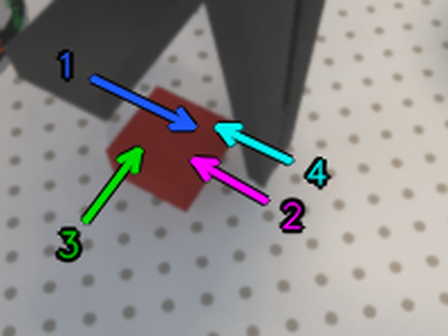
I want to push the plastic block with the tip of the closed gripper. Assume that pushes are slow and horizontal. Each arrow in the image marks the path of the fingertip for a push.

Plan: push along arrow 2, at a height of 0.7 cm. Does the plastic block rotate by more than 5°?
No
